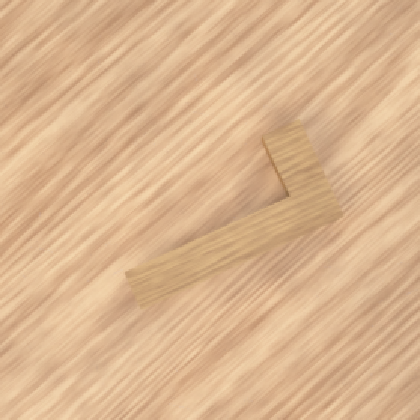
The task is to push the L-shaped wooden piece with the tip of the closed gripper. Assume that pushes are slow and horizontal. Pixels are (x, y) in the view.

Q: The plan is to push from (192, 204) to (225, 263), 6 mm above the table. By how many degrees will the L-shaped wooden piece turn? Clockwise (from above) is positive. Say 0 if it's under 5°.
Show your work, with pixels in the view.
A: In the view, it goes mostly down.
The center of mass is at (248, 224).
The push's line passes left of the center of mass.
Pushing down, left of the center of mass, turns it counterclockwise.
Answer: -23
